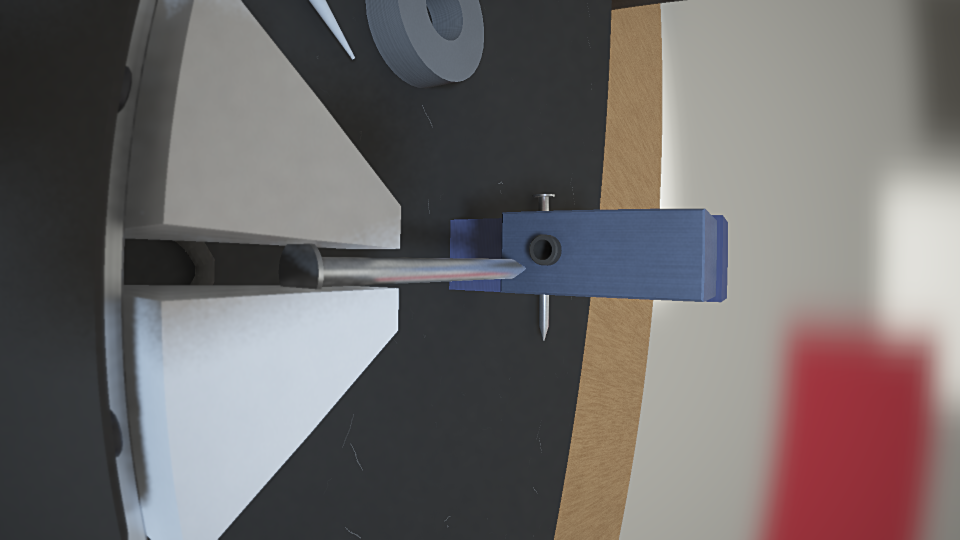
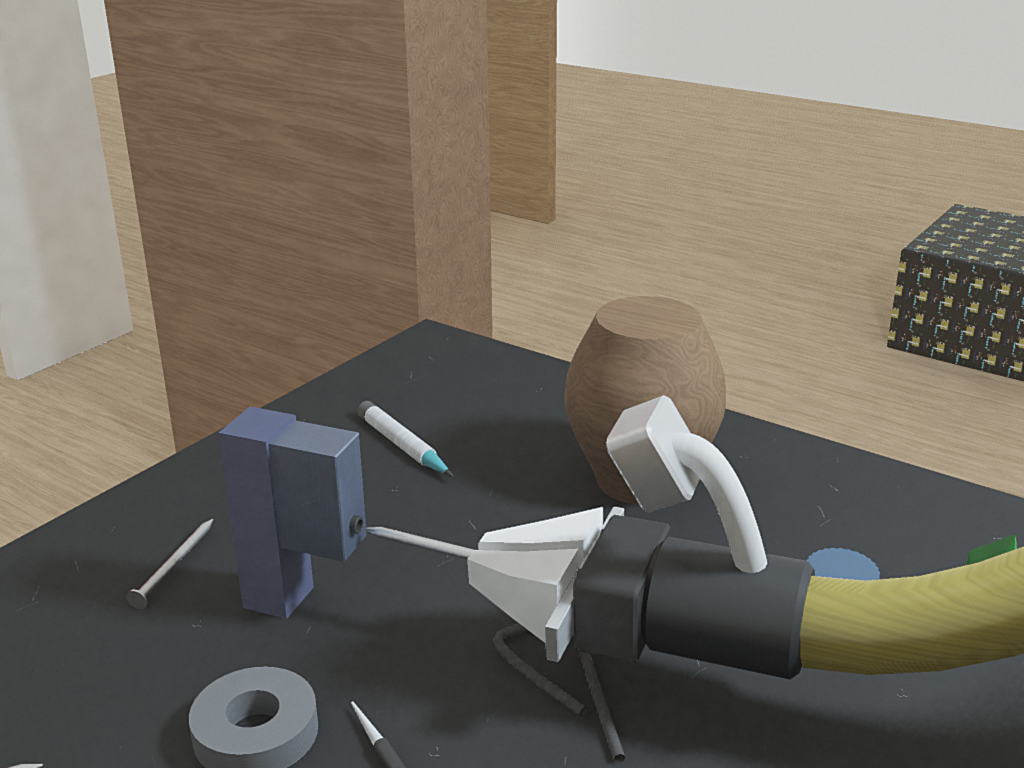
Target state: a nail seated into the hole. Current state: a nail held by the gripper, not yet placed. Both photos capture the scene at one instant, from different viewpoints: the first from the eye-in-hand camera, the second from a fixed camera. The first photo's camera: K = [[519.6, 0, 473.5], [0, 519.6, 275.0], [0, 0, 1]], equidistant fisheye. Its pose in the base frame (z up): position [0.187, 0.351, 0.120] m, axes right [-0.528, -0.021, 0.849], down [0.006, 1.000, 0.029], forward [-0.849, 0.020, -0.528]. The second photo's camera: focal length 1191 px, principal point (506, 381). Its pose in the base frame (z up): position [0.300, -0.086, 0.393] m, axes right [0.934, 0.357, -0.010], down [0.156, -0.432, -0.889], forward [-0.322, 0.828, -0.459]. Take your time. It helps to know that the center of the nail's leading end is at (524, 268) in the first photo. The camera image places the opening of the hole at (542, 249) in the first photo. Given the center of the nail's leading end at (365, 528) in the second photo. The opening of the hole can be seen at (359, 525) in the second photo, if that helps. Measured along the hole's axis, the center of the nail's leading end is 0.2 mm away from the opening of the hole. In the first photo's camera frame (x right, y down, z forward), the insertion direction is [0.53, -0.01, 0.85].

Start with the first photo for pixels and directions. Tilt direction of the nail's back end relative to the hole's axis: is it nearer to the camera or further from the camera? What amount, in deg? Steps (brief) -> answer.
If it were straight, the nail would be seen about 26° from end-on
It's seen about 29° from end-on
Its back end leans 29 - 26 = 3° further from the camera, so its leading end points nearer to the camera
Final answer: further, 3°
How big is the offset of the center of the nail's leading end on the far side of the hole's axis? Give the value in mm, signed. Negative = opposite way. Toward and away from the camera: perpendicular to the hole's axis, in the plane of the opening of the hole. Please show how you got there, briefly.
The first photo: leading end at (524, 268), hole at (542, 249)
The second photo: leading end at (365, 528), hole at (359, 525)
Let g be the gap along the axis, d the offset away from the first photo's camera, and s the offset downward in the first photo
s ≈ 5.6 mm
In the first photo it looks 4.7 mm out along the axis: 0.41 g + 0.91 d - 0.04 s = 4.7
In the second photo it looks 3.3 mm out along the axis: 0.91 g + 0.24 d + 0.33 s = 3.3
Solving: g = 0.2 mm, d = 5.3 mm
Final answer: +5.3
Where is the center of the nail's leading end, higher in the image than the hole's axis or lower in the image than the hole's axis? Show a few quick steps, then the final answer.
Leading end at (524, 268), hole at (542, 249)
Gap along the axis ≈ 0.2 mm
Pushed straight in, it lands at (524, 268)
Its miss has a component of 19.6 px toward the bottom of the picture
Scale that way ≈ 3.51 px/mm
Offset = 19.6 / 3.51 = 5.6 mm
Final answer: lower
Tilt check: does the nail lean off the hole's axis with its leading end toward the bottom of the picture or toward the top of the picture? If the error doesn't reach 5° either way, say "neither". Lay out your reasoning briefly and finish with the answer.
Leading end at (524, 268)
50 mm back along its center line: (408, 270)
If it were straight, that would be at (416, 267)
The difference has a component of 3.7 px toward the bottom of the picture
At about 4.83 px/mm, that's 3.7 / 4.83 = 0.8 mm
Its back end leans asin(0.8 / 50) = 1° that way, so its leading end points toward the top of the picture
Final answer: neither
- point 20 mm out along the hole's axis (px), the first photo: (509, 246)
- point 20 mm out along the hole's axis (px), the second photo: (396, 533)
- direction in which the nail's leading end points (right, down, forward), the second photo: [-0.94, -0.19, 0.29]
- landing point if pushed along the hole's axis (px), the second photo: (365, 528)
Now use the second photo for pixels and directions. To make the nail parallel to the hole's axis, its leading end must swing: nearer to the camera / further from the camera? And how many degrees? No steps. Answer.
further, 2°
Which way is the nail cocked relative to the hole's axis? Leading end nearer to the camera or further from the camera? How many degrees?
nearer, 2°
